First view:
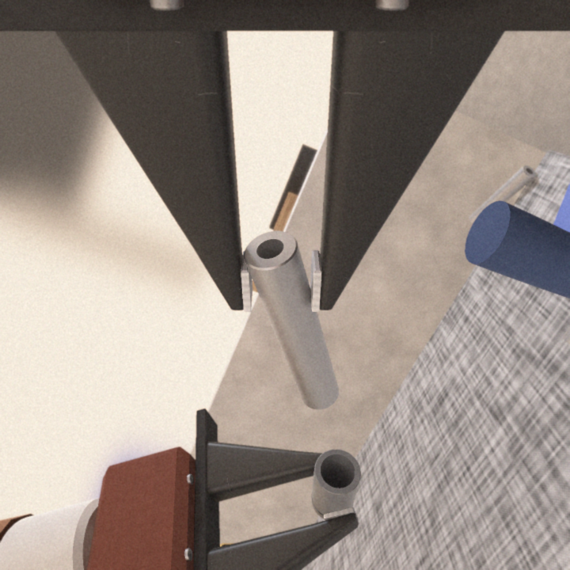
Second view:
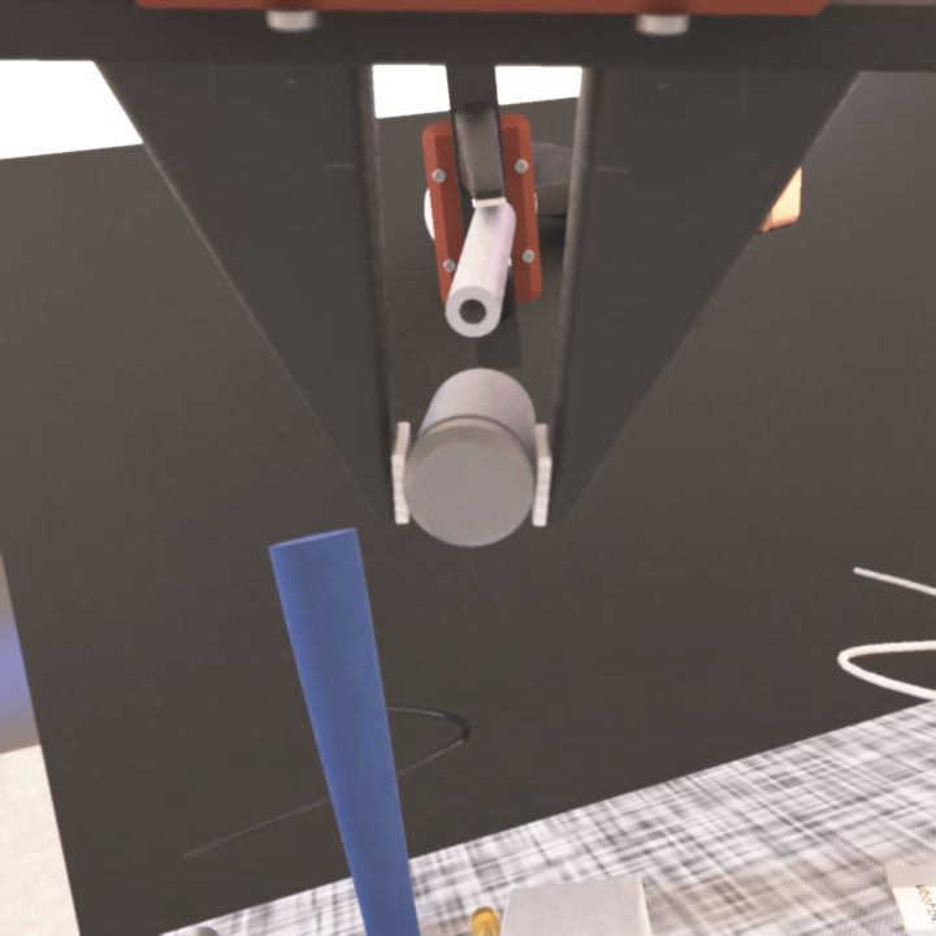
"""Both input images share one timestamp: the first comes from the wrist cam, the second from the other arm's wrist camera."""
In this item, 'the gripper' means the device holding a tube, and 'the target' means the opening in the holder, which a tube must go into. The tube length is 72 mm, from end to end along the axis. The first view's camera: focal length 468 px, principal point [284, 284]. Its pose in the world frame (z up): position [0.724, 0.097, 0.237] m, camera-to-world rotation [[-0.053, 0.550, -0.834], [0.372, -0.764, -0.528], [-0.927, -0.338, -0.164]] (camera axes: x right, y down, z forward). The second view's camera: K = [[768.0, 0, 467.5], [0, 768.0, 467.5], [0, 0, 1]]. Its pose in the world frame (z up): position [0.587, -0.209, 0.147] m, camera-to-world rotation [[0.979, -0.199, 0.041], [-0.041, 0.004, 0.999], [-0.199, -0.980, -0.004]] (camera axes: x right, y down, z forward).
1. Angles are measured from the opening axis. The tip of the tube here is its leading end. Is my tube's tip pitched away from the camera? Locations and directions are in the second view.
Yes.
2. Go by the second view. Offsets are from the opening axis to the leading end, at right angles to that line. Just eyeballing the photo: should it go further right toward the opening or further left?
It should go further right.
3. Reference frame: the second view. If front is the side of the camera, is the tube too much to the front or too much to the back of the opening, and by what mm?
Too much to the front, 7.7 mm.
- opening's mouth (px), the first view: [337, 470]
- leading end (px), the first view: [319, 391]
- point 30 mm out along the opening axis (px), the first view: [343, 437]
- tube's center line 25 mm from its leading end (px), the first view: [306, 353]
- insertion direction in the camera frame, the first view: [0.00, 0.71, 0.71]
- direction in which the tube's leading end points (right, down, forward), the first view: [0.22, 0.66, 0.72]
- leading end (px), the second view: [472, 311]
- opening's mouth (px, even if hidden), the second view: [482, 419]
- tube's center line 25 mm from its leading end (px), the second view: [481, 274]
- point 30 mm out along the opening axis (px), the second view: [491, 376]
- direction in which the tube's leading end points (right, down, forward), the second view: [-0.10, 0.58, -0.81]
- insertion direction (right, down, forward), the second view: [-0.09, 0.38, -0.92]
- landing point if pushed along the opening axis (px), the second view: [449, 368]
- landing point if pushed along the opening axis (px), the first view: [313, 459]
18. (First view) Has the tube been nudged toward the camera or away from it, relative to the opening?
Away from it
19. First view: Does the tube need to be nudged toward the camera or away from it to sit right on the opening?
Toward it
